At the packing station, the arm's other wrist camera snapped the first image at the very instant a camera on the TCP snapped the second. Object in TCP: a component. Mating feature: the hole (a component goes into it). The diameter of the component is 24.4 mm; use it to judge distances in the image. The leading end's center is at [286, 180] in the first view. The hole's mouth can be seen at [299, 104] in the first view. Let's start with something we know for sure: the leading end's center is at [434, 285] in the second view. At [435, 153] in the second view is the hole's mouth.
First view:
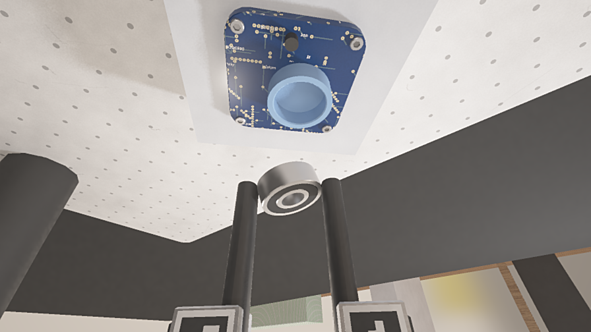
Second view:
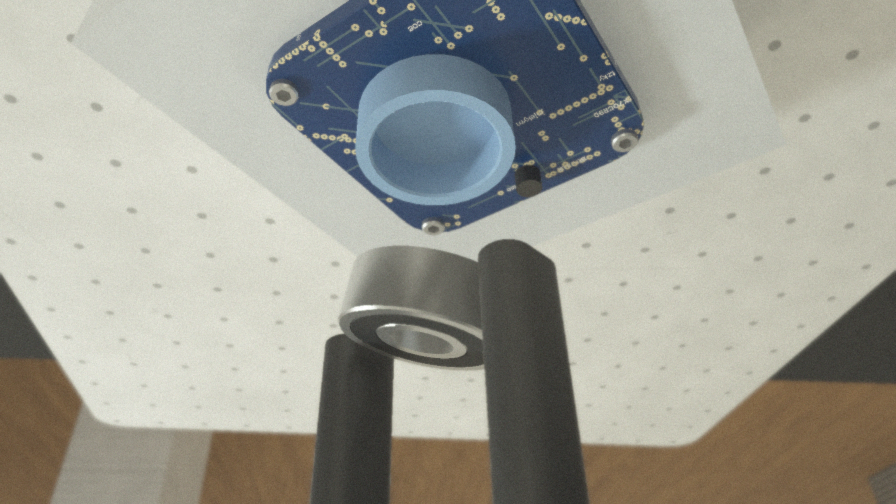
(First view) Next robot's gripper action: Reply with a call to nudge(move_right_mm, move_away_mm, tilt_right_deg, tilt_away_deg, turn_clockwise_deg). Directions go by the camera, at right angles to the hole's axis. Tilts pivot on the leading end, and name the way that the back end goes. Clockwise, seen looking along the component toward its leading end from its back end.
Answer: nudge(6.7, -7.8, -17, -1, 0)
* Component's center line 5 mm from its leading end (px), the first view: [290, 191]
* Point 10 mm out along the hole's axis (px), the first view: [300, 119]
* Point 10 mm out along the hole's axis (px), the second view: [436, 191]
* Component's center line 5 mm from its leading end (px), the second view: [427, 316]
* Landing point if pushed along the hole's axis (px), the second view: [432, 112]
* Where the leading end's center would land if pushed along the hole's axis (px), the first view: [286, 117]
